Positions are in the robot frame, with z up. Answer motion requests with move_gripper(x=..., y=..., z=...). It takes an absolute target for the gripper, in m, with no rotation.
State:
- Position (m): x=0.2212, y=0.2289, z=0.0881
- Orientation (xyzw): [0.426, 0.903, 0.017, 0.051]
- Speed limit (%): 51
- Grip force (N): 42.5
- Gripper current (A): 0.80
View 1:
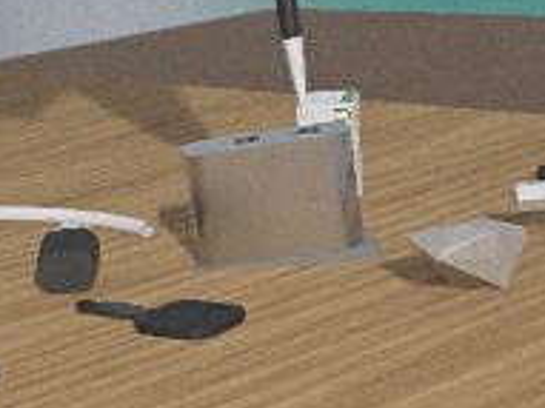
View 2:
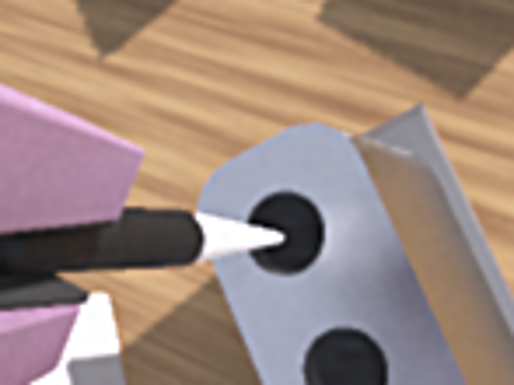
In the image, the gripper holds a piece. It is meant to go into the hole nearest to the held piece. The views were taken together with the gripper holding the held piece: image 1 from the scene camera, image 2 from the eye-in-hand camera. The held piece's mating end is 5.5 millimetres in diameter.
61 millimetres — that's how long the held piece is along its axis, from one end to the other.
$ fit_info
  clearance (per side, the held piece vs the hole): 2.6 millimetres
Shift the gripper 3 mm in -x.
move_gripper(x=0.2182, y=0.2289, z=0.0881)
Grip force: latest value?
42.5 N
